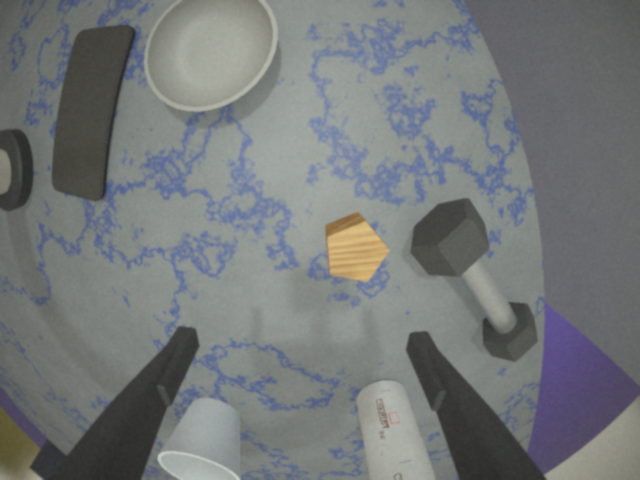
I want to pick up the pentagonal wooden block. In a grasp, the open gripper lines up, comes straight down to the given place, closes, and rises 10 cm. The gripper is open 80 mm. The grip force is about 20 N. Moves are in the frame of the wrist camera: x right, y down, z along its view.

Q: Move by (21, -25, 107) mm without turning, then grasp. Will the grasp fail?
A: No.

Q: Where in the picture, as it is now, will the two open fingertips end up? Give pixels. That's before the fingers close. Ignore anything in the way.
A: (284, 256) and (392, 258)

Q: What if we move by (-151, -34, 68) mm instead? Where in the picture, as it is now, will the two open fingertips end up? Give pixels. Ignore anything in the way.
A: (70, 243) and (146, 247)

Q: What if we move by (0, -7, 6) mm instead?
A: (203, 315) and (403, 319)

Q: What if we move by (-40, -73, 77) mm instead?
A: (190, 186) and (309, 185)

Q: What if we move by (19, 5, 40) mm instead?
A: (265, 323) and (418, 322)

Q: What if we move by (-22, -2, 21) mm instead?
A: (174, 316) and (346, 324)

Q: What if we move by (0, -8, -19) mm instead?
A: (173, 332) and (425, 338)

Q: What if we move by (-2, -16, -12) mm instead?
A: (175, 302) and (414, 308)

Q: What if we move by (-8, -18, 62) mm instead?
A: (227, 273) and (364, 276)
